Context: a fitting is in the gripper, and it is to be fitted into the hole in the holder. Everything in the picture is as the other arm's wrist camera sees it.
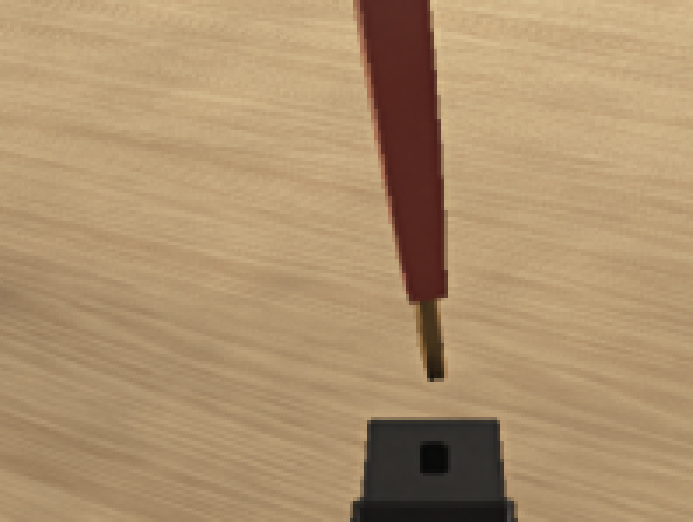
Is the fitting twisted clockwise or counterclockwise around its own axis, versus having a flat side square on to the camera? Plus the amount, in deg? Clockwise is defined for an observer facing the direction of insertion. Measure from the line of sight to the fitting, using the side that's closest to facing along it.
Can't tell exactly from this view: probably between 14° clockwise and 17° counterclockwise. A closer look or another angle would help.
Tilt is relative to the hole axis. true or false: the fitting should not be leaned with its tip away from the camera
true
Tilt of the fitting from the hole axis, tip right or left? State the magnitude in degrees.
Right, 6°
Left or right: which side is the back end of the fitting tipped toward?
Left
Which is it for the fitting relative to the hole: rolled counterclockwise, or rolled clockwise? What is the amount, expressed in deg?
Can't tell exactly from this view: probably between 14° clockwise and 17° counterclockwise. A closer look or another angle would help.
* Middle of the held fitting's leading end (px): (433, 368)
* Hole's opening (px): (433, 457)
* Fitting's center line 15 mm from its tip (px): (412, 189)
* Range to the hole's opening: 11.2 cm
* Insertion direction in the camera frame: [0.00, 0.96, 0.28]
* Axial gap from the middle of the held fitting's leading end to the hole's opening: 7.5 mm
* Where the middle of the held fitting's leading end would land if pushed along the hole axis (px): (433, 457)
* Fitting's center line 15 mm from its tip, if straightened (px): (433, 179)
